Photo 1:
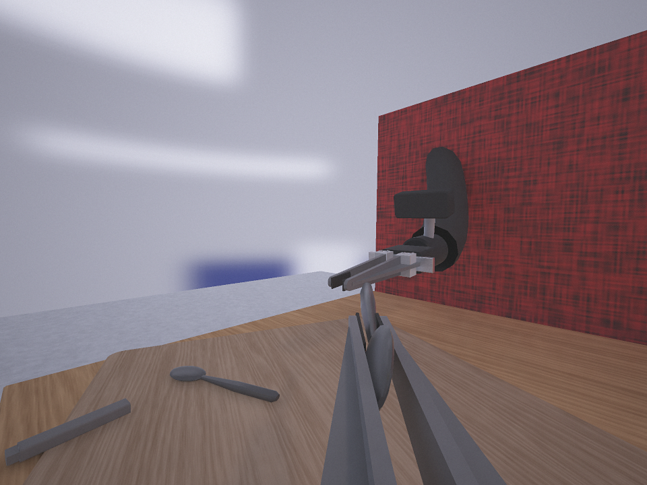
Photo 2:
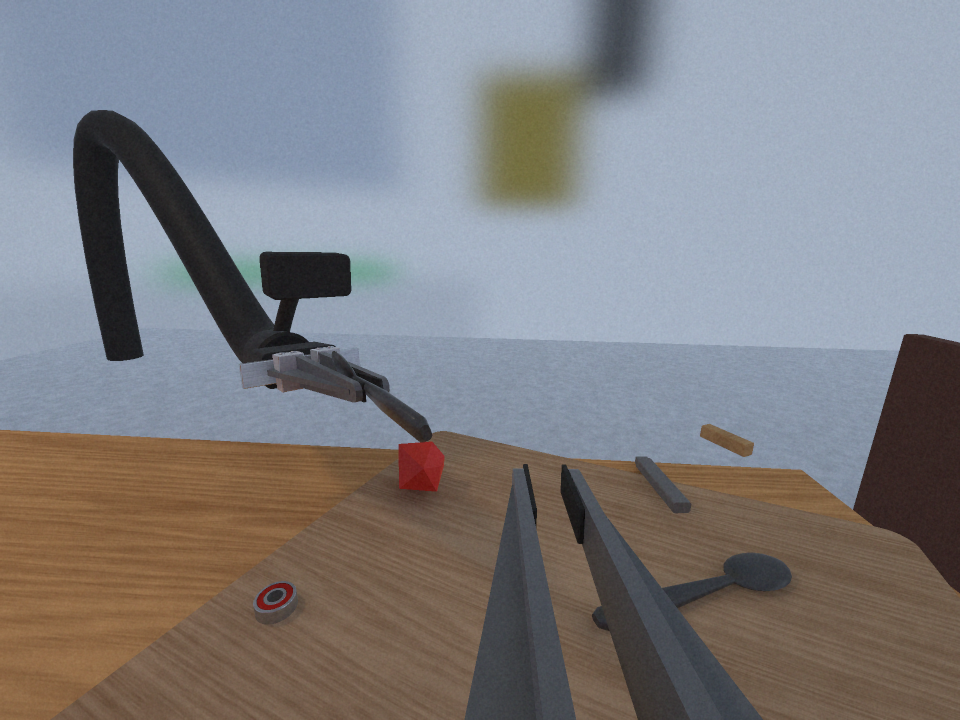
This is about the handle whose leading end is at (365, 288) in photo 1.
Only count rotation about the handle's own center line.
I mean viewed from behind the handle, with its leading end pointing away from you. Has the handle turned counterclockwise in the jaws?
No
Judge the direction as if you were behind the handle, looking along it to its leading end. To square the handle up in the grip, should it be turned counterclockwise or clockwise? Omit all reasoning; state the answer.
Counterclockwise
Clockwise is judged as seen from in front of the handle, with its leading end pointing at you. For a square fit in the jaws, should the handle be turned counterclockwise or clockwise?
Clockwise
